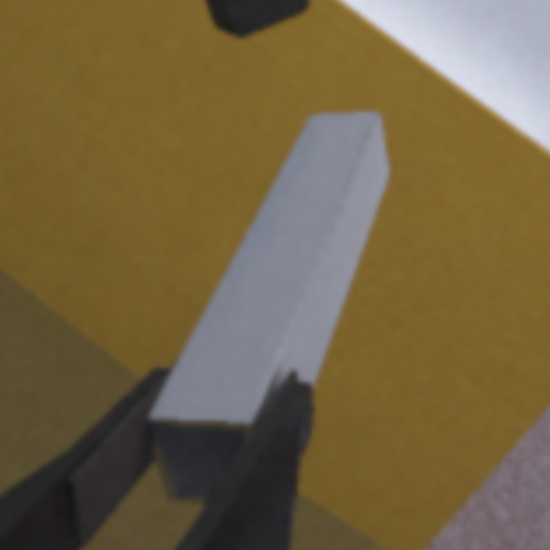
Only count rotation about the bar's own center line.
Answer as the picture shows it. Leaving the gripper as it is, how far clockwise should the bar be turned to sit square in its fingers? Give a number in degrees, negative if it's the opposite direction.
5

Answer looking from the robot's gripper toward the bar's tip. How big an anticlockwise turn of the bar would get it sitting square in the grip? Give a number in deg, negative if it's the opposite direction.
-5
